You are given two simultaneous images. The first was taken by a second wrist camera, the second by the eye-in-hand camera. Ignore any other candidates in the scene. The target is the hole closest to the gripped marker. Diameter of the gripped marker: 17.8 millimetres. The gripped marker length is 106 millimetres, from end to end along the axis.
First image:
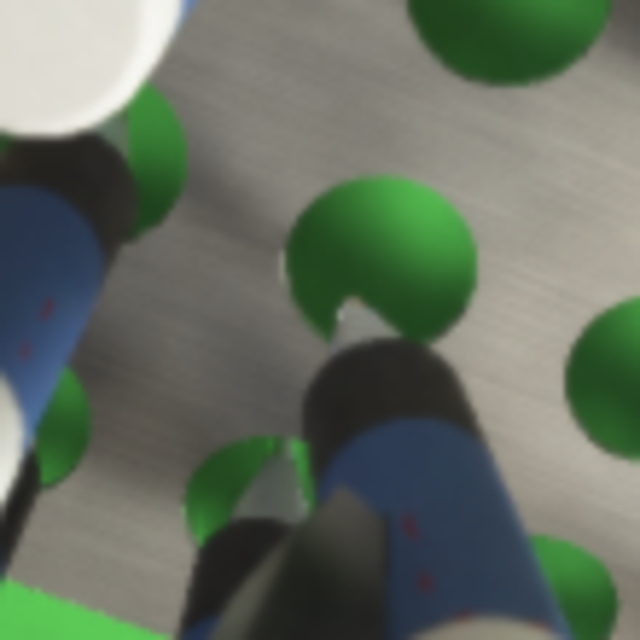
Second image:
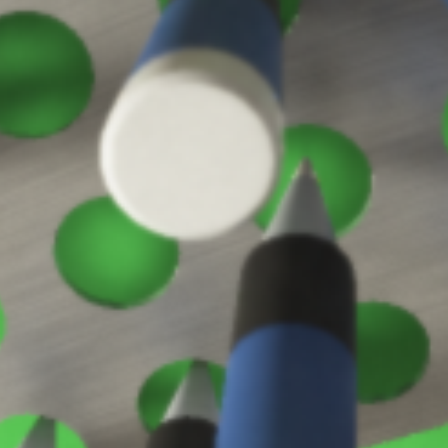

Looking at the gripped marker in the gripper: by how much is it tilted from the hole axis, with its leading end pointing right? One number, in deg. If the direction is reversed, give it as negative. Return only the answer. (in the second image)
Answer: 4
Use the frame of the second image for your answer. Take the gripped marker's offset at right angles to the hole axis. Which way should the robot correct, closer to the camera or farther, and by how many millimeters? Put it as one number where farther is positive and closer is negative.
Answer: +6 mm
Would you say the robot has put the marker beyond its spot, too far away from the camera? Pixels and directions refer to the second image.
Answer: No
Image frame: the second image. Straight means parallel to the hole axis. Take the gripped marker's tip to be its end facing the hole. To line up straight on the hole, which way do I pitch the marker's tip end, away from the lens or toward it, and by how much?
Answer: Away from the lens, 8°
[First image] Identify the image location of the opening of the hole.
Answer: (380, 269)
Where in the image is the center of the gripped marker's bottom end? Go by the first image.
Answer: (351, 303)
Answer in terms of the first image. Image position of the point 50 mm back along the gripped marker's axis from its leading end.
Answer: (399, 464)
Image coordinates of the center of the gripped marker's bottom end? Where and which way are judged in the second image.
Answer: (305, 161)
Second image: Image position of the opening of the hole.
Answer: (306, 186)
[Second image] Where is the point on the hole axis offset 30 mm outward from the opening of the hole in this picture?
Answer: (311, 256)
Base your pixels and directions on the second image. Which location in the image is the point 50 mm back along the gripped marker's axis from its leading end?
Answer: (294, 330)
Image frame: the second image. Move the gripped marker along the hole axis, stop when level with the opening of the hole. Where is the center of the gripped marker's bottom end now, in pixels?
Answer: (305, 159)
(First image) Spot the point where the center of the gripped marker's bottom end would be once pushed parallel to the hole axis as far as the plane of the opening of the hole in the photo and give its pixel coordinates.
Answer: (352, 299)
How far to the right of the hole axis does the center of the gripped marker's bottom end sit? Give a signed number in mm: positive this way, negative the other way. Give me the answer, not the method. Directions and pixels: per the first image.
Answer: -3
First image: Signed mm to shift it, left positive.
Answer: -3 mm
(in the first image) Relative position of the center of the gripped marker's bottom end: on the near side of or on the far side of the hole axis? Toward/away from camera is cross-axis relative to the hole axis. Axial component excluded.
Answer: far side
